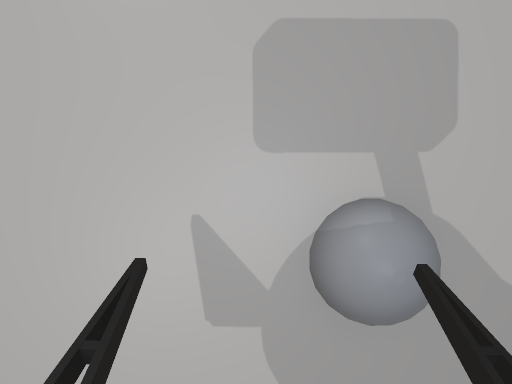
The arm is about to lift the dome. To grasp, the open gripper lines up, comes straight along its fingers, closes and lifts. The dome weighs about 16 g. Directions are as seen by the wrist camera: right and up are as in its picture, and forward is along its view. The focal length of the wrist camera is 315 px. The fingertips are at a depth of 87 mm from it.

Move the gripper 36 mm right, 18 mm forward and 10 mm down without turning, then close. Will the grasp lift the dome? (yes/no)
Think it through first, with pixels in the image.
Open fingertips: (276, 282) and (496, 286)
Their height above the table: 16 mm
Way in: clear.
The fingers overlap it by 7 mm from their tips.
They meet a corner or a slope.
That's too steep for friction to hold.
Answer: no
